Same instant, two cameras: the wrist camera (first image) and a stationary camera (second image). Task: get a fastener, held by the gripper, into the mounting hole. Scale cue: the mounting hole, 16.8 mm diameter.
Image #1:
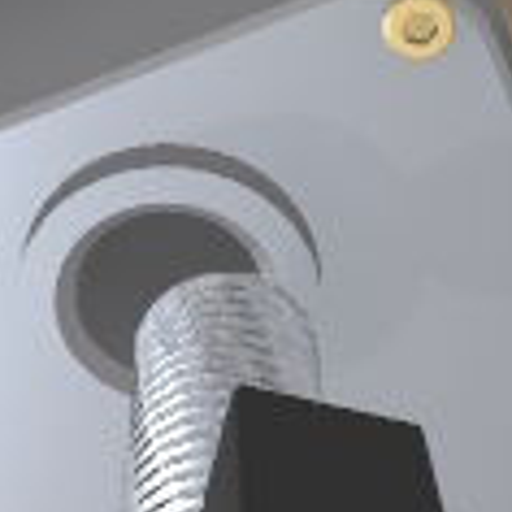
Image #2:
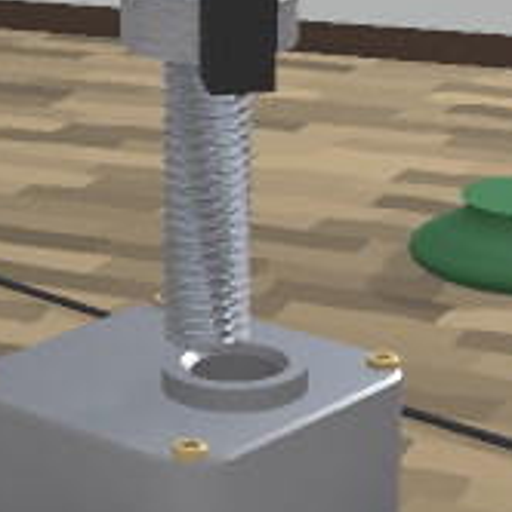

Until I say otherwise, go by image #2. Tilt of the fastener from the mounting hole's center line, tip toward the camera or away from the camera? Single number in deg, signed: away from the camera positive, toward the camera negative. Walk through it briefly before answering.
If it were straight, the fastener would be seen about 70° from end-on
It's seen about 66° from end-on
Its rear end leans 70 - 66 = 4° toward the camera, so its tip points away from the camera
Final answer: 4
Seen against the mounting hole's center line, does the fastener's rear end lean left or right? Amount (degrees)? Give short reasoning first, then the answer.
Tip at x=206, y=335
30 mm back along its center line: x=207, y=181
If it were straight, that would be at x=204, y=178
The difference has a component of 2.6 px right
At about 5.65 px/mm, that's 2.6 / 5.65 = 0.5 mm
Its rear end leans asin(0.5 / 30) = 1° that way, so its tip points left
Final answer: right, 1°
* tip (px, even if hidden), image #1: x=227, y=350
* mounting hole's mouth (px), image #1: x=168, y=305
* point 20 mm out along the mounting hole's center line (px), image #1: x=157, y=431
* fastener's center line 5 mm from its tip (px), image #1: x=226, y=378
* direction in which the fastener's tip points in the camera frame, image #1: [0.03, -0.35, 0.94]
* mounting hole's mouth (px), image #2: x=234, y=362
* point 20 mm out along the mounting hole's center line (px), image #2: x=234, y=259
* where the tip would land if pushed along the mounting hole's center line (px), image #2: x=206, y=364
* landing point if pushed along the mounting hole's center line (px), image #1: x=228, y=315
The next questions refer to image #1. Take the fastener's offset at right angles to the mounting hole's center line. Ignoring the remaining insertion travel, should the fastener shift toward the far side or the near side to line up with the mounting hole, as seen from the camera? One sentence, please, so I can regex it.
It should shift toward the near side.
